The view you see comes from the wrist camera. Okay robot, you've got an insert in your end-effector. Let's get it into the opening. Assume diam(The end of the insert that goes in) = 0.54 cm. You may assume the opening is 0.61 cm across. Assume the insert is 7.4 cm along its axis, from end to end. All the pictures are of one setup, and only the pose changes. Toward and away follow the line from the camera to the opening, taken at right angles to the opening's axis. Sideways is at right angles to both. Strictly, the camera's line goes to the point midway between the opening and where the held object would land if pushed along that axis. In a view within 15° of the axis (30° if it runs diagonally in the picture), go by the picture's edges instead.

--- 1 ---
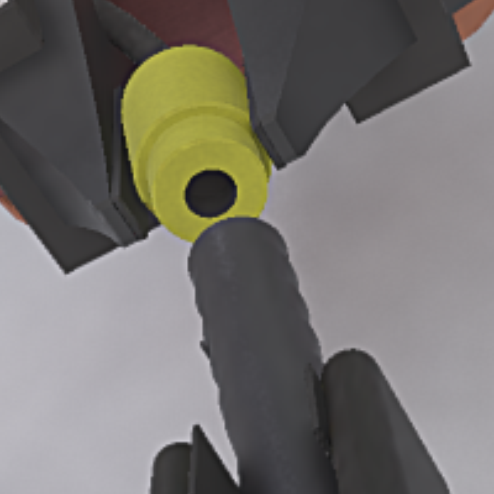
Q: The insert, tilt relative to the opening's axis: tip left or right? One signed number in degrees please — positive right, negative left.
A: 0
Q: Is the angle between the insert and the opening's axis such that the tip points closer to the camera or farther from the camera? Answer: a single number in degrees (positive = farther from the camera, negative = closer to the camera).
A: 0

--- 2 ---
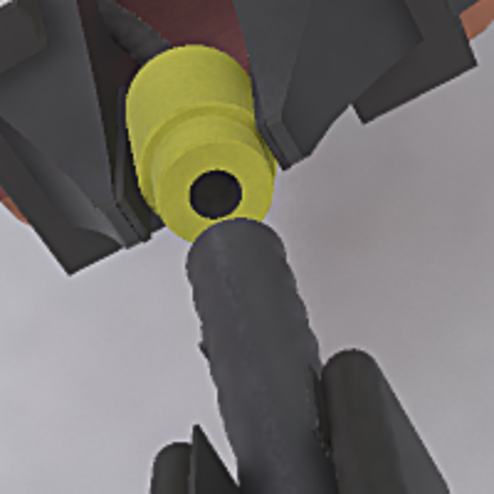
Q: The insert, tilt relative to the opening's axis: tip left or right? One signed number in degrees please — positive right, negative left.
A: 0
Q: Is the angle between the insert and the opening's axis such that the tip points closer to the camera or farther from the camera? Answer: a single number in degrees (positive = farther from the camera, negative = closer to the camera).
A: 0

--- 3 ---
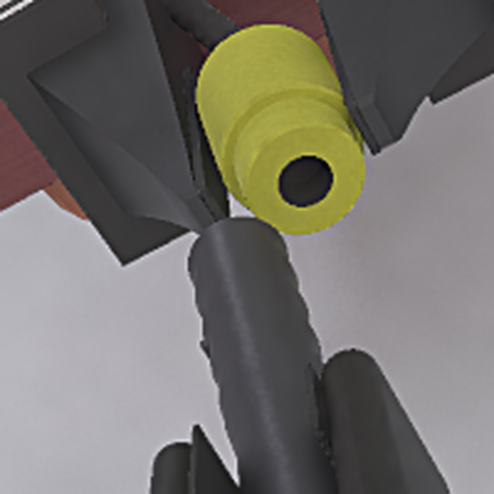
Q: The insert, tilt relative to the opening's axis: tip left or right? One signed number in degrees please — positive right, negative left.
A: 2
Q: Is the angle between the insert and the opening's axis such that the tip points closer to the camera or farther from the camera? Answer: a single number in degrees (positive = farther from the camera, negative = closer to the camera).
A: 1

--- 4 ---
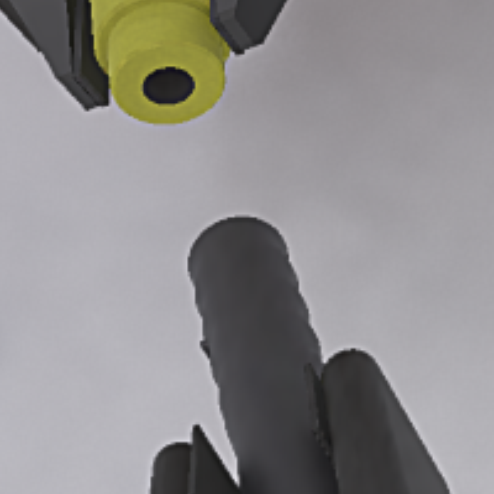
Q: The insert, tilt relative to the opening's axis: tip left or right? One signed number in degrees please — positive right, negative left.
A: -4
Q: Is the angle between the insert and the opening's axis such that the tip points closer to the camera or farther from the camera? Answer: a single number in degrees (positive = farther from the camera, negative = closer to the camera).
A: 22

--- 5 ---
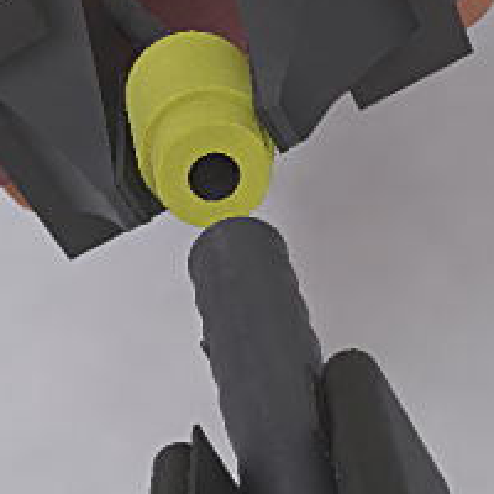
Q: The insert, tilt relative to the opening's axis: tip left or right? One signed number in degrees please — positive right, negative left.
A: 0
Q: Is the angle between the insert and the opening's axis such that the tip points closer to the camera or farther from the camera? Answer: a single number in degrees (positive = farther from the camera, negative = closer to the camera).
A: 0

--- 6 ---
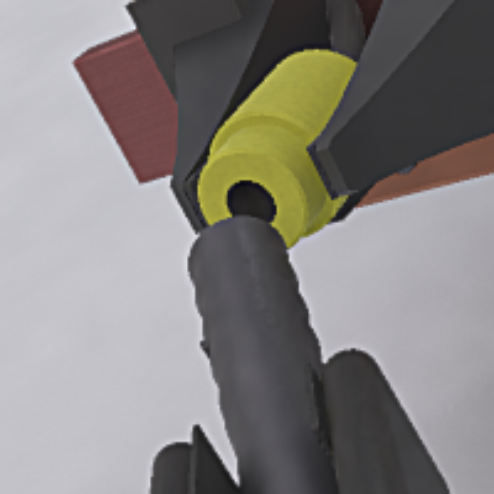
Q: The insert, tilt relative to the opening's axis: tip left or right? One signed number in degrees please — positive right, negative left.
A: -24
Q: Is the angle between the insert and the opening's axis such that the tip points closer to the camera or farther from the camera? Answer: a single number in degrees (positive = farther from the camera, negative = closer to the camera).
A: 21

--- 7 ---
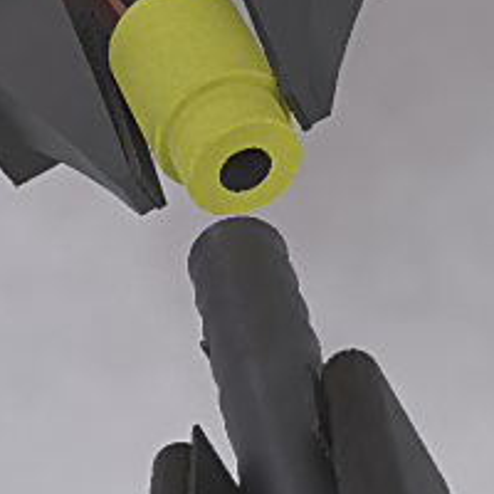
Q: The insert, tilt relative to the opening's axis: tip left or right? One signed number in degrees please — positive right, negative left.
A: 5
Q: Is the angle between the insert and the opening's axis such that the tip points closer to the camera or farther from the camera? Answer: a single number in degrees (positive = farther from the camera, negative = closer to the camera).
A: 19

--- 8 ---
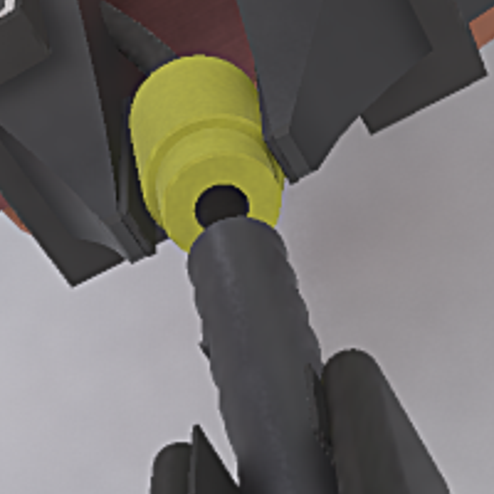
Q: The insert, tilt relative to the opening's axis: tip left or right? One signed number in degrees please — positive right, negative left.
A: 0
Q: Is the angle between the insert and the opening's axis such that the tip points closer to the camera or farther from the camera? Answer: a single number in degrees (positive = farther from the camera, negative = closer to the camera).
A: 0
